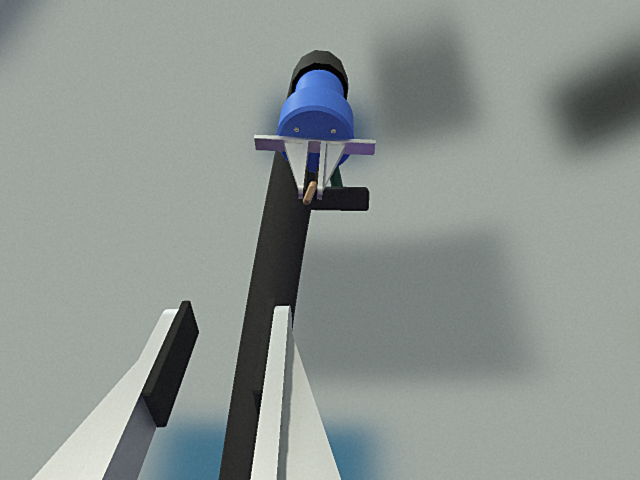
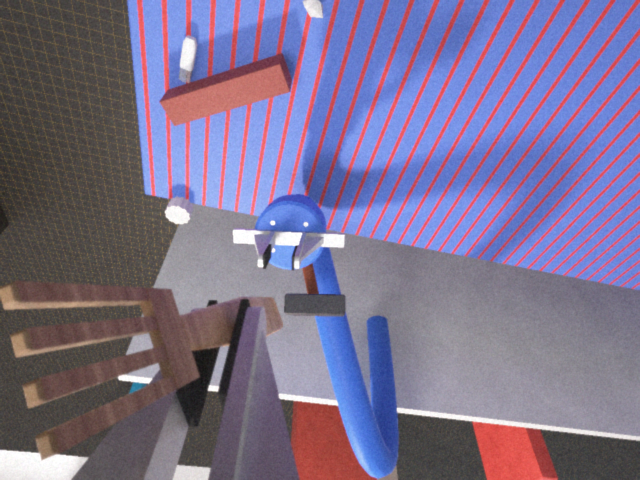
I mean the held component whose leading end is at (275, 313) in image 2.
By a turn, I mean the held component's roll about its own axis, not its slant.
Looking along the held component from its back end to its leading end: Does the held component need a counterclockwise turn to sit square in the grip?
no
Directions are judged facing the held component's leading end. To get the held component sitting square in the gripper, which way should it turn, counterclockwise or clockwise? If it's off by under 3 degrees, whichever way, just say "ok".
counterclockwise
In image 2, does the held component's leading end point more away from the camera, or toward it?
away
